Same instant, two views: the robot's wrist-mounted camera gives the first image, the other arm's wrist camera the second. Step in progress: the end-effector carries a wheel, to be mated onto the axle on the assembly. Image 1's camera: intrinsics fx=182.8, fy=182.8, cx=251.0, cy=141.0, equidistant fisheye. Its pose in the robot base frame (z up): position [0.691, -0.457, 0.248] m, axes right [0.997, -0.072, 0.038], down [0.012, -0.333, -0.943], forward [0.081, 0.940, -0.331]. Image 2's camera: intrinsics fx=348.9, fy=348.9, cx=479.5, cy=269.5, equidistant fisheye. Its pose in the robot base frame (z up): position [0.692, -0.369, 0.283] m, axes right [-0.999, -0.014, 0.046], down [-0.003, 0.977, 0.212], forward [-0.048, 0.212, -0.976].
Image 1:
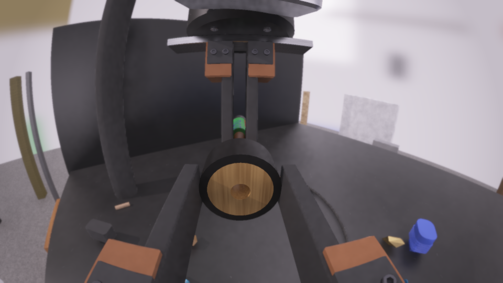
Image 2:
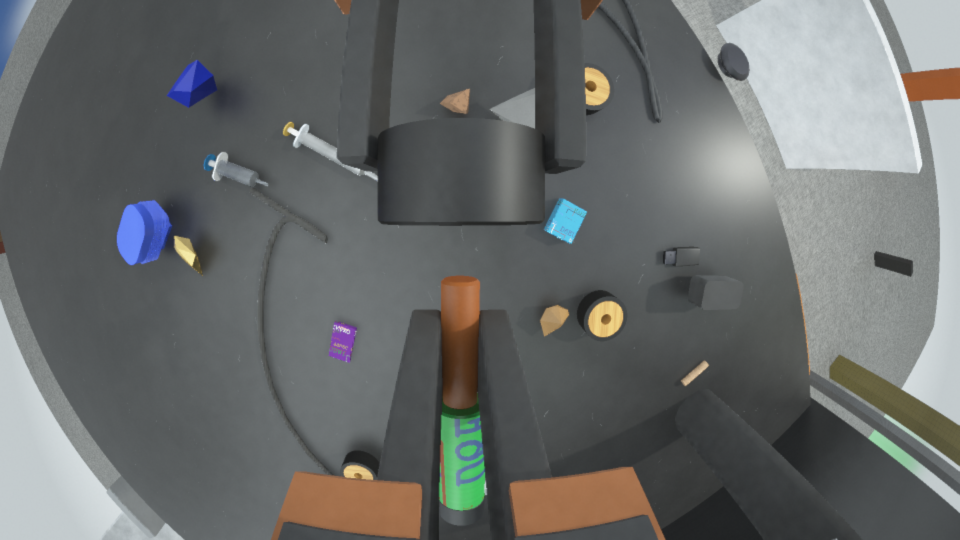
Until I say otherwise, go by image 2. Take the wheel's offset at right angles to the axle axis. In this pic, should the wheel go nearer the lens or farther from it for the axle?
Nearer

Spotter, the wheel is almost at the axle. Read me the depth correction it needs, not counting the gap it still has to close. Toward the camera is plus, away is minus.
+3.7 mm

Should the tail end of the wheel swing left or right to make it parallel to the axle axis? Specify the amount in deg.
Right, 1°

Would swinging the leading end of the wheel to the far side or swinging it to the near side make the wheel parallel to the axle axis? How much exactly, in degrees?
Far side, 1°

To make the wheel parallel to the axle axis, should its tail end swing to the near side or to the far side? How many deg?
Near side, 1°
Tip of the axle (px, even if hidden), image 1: (239, 154)
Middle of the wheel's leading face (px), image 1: (239, 170)
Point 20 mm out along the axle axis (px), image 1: (239, 170)
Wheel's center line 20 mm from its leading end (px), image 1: (240, 190)
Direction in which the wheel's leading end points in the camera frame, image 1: [-0.08, -0.37, 0.93]
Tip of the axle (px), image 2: (460, 279)
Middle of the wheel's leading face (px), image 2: (461, 221)
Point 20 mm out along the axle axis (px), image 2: (461, 196)
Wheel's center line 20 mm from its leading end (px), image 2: (461, 142)
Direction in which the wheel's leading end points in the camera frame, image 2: [0.00, 0.98, 0.17]
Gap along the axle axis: 13.6 mm
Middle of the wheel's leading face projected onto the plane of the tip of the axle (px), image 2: (460, 275)
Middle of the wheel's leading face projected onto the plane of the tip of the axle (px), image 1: (239, 160)
